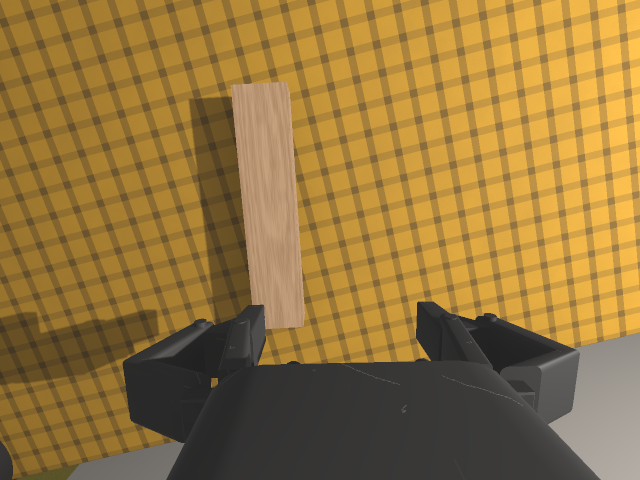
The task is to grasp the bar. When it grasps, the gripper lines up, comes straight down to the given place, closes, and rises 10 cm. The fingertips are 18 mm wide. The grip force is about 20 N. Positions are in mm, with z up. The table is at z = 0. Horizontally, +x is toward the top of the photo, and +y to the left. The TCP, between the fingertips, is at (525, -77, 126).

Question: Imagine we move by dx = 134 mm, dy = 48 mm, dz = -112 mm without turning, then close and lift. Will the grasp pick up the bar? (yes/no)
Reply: yes

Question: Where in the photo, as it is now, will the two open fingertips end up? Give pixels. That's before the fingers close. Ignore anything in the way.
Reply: (218, 86) and (314, 84)

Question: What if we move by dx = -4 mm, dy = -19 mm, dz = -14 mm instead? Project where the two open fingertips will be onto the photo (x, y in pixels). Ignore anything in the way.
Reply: (306, 318) and (443, 316)

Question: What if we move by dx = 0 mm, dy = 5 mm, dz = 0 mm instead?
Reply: (255, 323) and (406, 320)

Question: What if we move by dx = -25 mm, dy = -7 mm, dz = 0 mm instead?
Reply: (281, 372) and (428, 369)

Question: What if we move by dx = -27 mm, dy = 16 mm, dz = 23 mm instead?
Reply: (217, 411) and (390, 407)

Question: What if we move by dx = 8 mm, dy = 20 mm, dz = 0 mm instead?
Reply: (220, 307) and (373, 304)

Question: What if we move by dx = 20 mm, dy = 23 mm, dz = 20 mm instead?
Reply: (194, 297) and (375, 294)

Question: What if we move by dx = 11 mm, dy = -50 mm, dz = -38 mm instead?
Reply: (362, 276) and (484, 274)
